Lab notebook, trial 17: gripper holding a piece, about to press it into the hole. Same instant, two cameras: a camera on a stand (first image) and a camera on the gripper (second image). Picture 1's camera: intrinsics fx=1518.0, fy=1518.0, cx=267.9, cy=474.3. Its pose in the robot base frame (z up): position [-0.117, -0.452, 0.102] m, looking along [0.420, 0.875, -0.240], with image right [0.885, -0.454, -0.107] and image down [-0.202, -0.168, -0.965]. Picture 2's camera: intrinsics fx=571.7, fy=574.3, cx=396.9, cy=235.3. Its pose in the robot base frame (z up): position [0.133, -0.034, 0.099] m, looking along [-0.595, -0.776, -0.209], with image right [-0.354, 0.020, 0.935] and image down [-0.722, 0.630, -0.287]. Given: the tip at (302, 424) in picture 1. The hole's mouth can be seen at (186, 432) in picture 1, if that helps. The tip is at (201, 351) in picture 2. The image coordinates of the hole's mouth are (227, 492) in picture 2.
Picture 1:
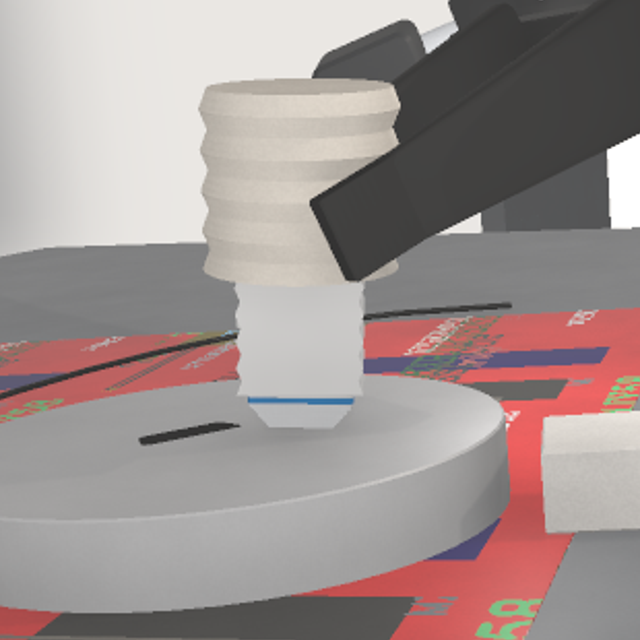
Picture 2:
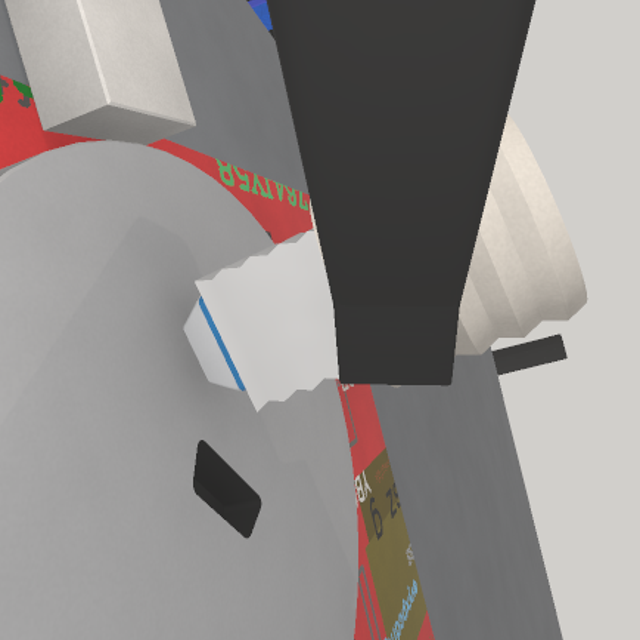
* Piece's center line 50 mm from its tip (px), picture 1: (300, 225)
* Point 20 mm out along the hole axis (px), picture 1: (177, 356)
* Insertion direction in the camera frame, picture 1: [0.11, 0.96, 0.24]
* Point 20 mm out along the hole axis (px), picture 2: (309, 474)
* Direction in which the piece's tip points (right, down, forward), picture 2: [-0.91, 0.39, 0.13]
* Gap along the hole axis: 1.2 mm
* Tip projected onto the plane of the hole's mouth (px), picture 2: (197, 352)
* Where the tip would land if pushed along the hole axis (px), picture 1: (302, 428)
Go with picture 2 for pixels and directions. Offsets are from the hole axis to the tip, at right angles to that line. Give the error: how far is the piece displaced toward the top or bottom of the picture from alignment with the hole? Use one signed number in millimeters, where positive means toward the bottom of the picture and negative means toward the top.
-31.3 mm
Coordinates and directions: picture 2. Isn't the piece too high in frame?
Yes
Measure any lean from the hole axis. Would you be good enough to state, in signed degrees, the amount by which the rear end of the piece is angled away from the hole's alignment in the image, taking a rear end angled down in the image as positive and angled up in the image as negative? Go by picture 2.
-7.1°
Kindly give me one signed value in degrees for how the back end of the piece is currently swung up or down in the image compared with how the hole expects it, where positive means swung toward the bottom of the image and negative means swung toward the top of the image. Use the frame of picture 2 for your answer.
-7.1°
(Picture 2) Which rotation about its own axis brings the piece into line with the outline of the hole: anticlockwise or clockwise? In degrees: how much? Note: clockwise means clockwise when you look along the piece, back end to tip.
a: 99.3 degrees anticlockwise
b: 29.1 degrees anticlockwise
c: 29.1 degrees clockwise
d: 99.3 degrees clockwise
b
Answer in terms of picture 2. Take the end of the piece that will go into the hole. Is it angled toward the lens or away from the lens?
Toward the lens
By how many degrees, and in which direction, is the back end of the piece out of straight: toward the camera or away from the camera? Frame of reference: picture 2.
3.2°, away from the camera
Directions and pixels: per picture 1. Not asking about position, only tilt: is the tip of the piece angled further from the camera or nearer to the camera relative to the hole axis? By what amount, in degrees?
Further, 6.0 degrees
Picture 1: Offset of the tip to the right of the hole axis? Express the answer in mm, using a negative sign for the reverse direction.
29.5
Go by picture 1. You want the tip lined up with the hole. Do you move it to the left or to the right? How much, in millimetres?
Left, 29.5 mm
